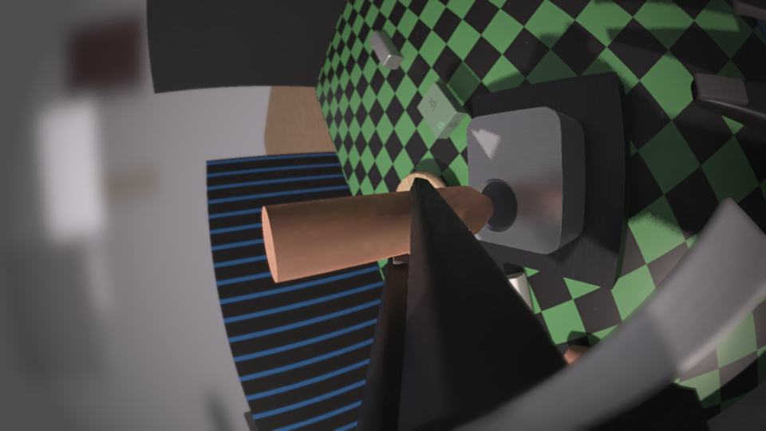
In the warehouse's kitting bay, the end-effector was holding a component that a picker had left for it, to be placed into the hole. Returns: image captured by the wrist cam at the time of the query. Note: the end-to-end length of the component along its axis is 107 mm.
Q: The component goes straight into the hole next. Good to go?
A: Yes. It's lined up and straight, so guide it straight in.
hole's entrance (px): x=495, y=205
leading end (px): x=484, y=207
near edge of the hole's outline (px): x=515, y=201
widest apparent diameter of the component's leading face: 25 px
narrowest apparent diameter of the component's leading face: 19 px
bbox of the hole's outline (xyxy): [477, 181, 515, 228]
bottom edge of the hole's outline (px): x=499, y=228
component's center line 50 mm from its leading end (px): x=409, y=221
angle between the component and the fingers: 61.0 degrees
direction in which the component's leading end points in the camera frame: [0.85, -0.13, 0.51]
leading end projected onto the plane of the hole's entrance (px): x=495, y=205
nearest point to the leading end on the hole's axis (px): x=483, y=207
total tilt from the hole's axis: 0.2 degrees
